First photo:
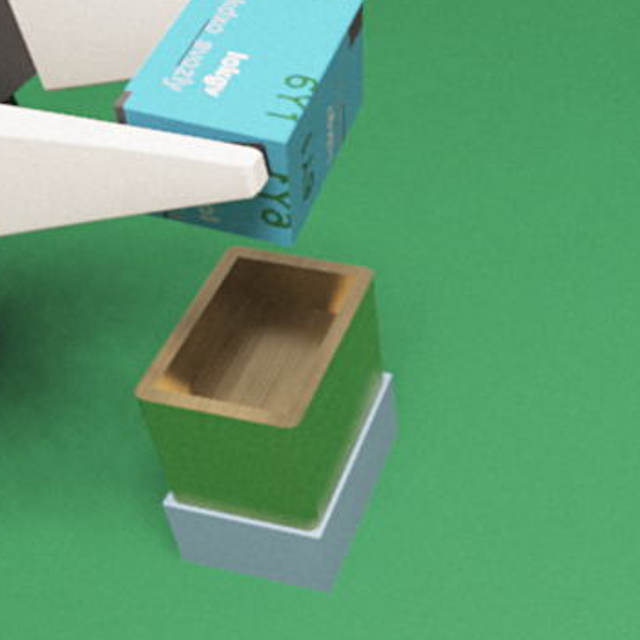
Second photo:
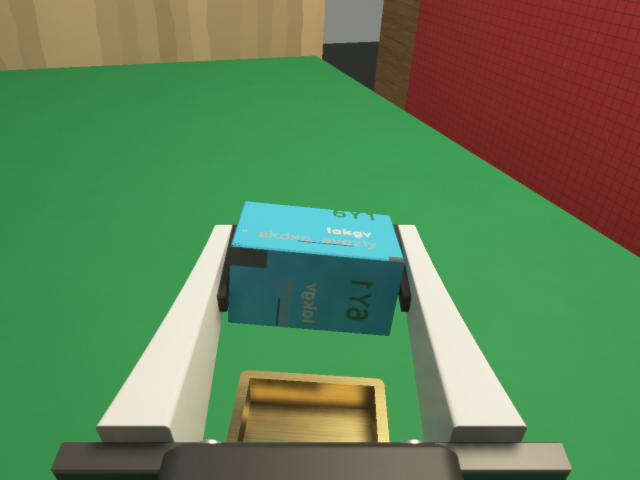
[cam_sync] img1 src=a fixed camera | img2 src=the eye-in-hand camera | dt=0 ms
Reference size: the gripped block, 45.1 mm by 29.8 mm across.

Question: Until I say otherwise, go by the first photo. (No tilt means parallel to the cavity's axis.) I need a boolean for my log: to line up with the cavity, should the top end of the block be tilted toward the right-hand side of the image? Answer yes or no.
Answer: no

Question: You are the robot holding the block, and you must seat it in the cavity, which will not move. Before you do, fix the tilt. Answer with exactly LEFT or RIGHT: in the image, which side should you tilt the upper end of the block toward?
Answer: LEFT

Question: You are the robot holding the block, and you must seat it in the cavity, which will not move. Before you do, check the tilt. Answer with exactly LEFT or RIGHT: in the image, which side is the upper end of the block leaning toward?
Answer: RIGHT

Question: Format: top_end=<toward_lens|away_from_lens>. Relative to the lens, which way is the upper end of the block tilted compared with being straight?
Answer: top_end=toward_lens

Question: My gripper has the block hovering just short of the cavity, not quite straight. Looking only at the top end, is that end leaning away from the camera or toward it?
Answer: Toward the camera.

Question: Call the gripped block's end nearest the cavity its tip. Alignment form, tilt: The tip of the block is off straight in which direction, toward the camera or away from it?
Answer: The tip is off straight by 6° away from the camera.

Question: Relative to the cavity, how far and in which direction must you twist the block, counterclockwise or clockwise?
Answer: Twist it 2° clockwise.

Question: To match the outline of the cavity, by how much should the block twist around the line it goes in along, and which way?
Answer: Clockwise, 2°.

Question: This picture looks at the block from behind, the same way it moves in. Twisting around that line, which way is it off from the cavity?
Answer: Counterclockwise.

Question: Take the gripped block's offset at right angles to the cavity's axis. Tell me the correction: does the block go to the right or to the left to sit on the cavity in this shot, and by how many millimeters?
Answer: To the left, 6 millimeters
